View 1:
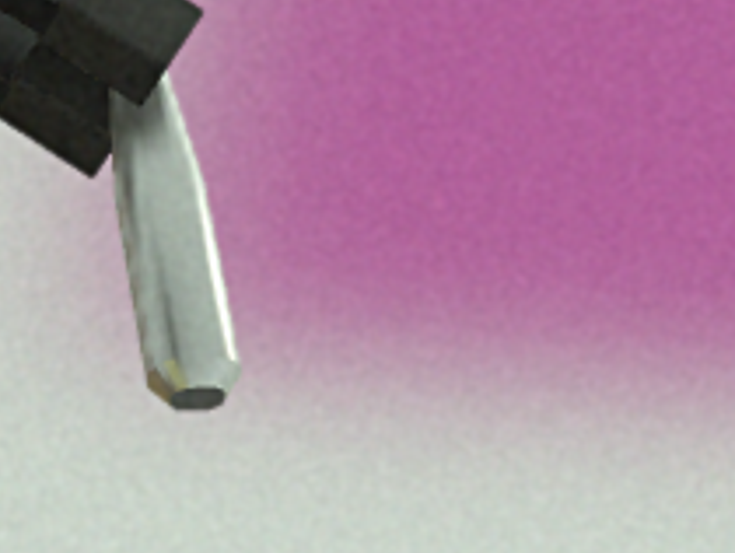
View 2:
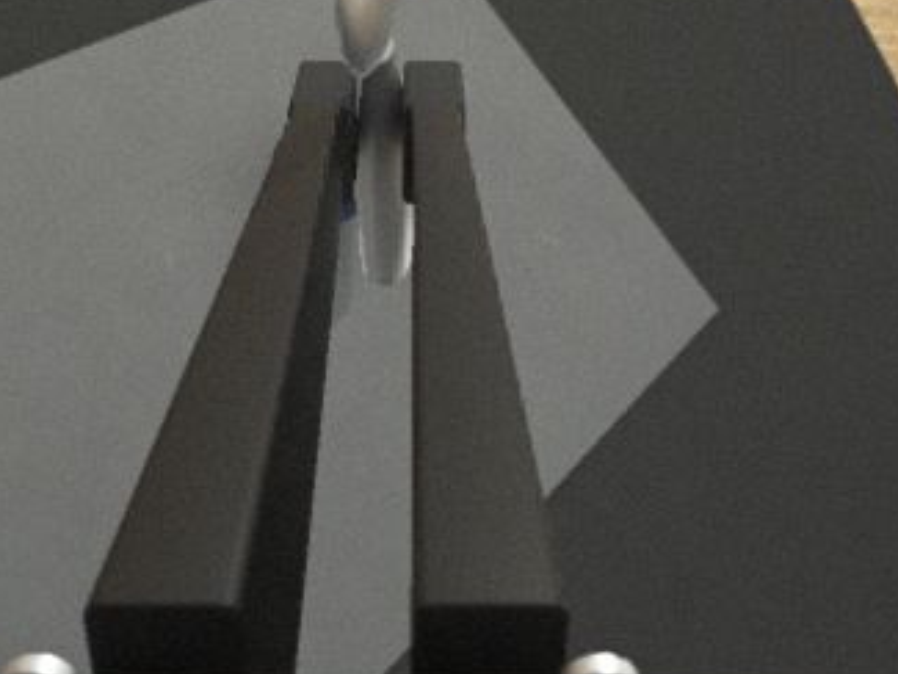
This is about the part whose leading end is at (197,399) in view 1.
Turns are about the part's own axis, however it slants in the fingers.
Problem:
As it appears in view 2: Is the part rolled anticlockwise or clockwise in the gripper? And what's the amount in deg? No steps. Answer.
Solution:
17 degrees clockwise
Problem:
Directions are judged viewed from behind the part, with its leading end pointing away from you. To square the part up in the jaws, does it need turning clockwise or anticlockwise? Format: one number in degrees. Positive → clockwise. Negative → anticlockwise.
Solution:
-17
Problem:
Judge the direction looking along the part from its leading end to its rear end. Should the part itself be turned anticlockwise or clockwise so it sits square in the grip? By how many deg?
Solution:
17 degrees clockwise
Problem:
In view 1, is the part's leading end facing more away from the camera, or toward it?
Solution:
toward
